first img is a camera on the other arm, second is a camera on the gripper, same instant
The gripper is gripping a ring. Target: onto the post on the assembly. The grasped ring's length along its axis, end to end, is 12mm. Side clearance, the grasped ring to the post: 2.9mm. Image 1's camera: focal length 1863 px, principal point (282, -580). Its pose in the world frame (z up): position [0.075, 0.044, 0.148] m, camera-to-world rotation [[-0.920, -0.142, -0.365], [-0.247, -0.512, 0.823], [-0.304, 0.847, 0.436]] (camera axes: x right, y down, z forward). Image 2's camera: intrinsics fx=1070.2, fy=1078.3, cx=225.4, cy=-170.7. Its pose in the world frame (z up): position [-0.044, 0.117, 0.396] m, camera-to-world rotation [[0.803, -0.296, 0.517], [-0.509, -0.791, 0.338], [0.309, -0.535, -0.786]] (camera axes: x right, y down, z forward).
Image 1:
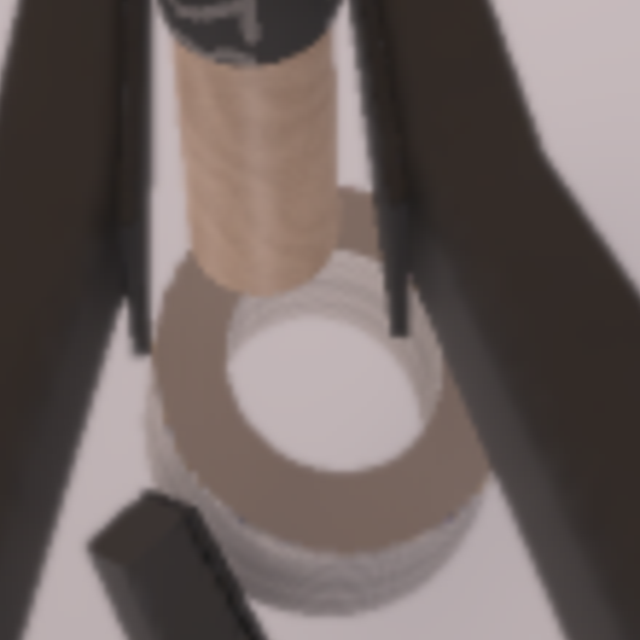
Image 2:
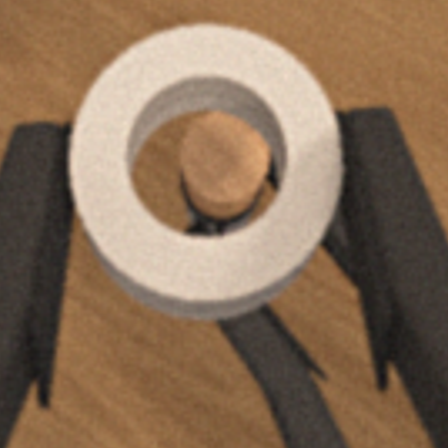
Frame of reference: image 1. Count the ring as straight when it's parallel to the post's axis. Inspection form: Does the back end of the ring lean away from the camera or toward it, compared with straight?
The back end leans 6° away from the camera.

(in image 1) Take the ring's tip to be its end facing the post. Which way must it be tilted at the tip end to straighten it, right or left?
left

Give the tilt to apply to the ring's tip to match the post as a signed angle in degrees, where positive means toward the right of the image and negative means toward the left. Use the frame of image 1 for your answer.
-8°

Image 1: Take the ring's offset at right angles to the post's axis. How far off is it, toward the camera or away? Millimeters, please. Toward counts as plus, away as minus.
+2 mm

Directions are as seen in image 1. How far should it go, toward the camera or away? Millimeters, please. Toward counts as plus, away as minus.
-2 mm

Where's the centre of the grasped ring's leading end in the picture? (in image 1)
(335, 355)

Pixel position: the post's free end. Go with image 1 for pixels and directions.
(263, 225)

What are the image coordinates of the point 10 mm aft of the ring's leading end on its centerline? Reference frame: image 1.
(320, 411)

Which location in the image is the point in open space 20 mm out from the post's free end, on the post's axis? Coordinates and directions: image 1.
(272, 374)

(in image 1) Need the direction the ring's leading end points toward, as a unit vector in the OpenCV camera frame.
[0.10, -0.78, -0.62]

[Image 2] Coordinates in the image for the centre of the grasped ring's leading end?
(204, 183)

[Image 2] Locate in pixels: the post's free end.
(224, 156)

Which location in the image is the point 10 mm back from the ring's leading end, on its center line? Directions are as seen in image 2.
(206, 158)

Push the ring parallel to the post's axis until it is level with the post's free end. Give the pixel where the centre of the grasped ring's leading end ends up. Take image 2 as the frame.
(205, 194)

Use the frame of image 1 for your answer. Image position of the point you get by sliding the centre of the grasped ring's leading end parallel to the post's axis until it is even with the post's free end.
(332, 243)

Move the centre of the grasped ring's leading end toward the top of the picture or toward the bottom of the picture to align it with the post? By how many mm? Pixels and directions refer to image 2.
5 mm up

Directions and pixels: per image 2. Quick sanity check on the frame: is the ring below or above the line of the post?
Below
